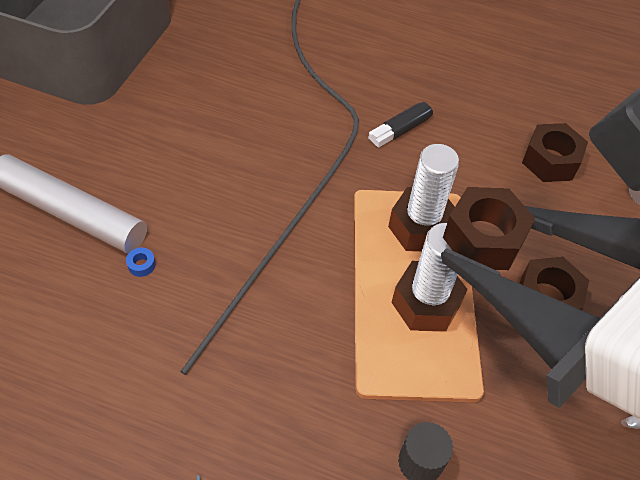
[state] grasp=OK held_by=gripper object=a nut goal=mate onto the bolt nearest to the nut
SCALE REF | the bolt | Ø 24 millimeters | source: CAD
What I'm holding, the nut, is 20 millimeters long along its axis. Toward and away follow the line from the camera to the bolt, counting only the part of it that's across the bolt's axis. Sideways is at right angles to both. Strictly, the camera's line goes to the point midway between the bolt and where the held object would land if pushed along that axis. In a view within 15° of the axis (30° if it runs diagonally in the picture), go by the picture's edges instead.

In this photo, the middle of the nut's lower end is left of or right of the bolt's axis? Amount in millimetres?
18 mm right
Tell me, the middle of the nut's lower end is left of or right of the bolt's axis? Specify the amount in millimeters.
18 mm right
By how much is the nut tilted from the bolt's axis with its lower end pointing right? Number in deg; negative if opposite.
0
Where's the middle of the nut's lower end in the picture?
[483, 239]
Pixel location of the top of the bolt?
[448, 239]
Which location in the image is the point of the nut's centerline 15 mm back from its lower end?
[490, 223]
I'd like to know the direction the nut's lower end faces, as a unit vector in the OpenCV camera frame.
[-0.04, 0.56, 0.83]
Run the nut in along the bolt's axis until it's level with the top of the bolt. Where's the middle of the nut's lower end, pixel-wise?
[479, 248]
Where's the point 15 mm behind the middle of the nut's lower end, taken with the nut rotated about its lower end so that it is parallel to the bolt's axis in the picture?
[490, 223]
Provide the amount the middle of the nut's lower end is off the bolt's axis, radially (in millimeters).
18
